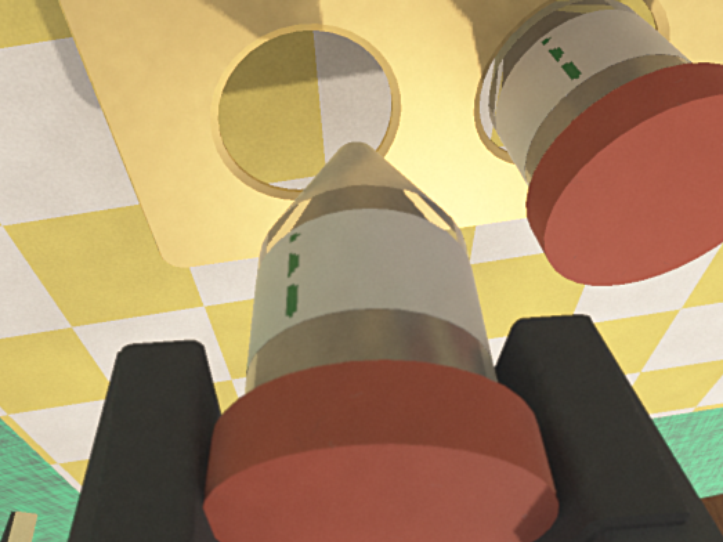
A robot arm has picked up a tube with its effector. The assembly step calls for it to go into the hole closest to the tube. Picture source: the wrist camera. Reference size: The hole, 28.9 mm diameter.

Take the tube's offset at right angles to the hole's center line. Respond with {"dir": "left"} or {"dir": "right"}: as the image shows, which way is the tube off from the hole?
{"dir": "right"}
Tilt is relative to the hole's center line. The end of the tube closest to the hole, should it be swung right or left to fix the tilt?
It should be swung left.
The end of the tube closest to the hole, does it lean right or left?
It leans right.
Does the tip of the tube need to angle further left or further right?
Further left
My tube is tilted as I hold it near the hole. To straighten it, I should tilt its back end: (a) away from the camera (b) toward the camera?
a
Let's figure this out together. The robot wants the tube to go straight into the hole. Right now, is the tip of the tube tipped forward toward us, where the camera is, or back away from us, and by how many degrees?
Back away from us, 2 degrees.
